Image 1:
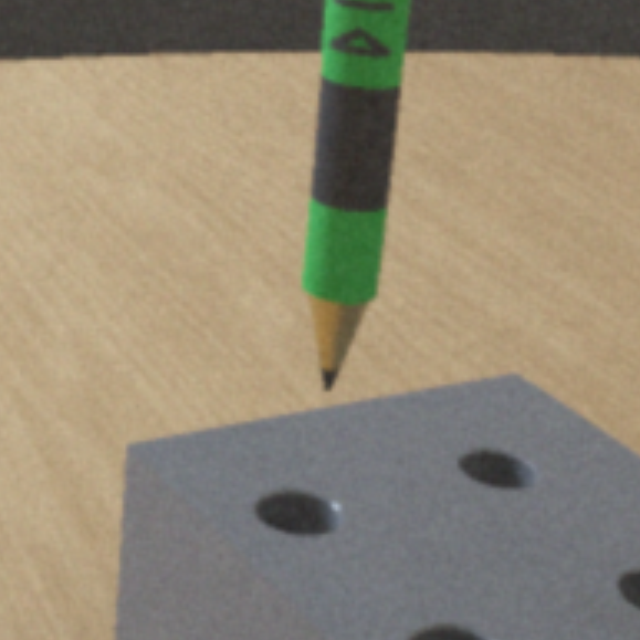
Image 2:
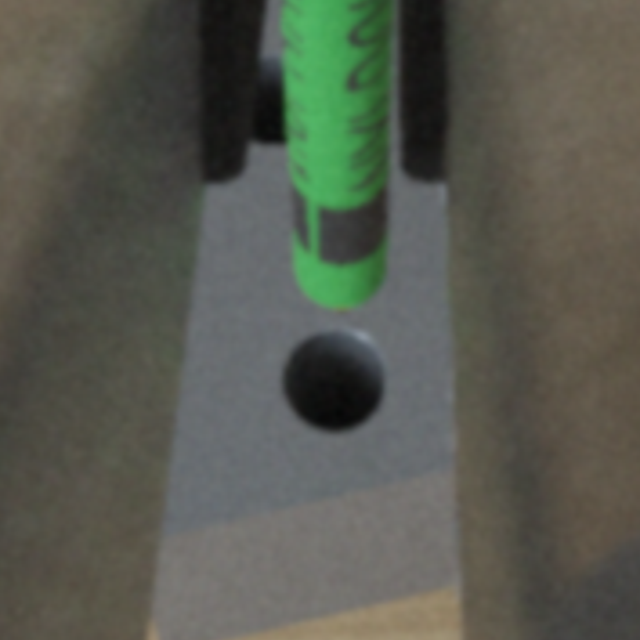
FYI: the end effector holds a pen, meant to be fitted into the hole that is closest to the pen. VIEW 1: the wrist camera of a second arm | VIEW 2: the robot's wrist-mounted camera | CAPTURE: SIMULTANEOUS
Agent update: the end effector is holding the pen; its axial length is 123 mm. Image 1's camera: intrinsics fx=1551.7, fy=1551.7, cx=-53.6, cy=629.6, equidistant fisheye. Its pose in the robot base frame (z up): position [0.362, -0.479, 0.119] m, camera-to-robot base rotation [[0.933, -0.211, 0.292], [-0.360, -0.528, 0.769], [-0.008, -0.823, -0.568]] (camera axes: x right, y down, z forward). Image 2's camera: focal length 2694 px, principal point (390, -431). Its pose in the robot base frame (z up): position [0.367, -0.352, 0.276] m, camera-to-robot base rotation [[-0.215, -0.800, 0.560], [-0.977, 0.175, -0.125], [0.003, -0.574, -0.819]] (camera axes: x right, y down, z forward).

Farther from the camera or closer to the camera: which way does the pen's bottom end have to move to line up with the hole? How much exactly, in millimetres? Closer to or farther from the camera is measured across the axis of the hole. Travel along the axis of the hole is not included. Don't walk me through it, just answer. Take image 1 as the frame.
Farther, 0.2 mm
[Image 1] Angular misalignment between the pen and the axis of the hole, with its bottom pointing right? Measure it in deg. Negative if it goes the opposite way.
0
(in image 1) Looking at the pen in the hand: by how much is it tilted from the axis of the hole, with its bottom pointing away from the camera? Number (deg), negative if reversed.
0
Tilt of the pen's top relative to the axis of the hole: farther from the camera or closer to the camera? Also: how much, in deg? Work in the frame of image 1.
0°
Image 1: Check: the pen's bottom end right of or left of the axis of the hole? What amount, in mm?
Right, 1.4 mm
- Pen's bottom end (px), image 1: (327, 390)
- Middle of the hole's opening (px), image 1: (298, 512)
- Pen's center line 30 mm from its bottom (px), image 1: (359, 98)
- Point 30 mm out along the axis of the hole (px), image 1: (329, 240)
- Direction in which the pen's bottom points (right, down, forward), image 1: [0.01, 0.82, 0.57]
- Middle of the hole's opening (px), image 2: (335, 379)
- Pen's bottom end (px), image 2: (342, 310)
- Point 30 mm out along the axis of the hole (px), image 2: (329, 255)
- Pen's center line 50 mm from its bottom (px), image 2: (338, 58)
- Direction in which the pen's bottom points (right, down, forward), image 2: [-0.01, 0.57, 0.82]
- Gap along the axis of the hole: 14.3 mm
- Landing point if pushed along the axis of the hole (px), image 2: (343, 366)
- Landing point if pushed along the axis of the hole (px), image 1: (311, 514)
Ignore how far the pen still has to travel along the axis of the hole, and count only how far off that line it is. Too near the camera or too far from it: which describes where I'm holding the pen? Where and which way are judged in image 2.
Too far from it.
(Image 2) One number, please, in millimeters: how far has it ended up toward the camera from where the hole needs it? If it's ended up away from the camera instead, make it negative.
-1.1 mm
